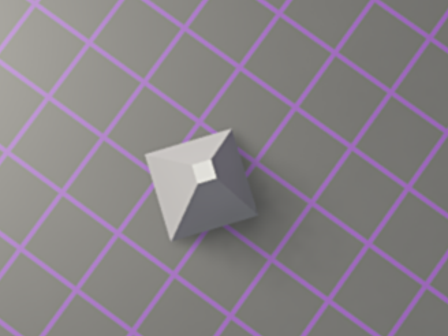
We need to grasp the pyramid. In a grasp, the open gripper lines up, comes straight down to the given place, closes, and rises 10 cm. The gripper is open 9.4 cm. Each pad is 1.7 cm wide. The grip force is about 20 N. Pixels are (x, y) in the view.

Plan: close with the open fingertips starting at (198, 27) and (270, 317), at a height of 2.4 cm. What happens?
It's held firmly, and lifts cleanly.
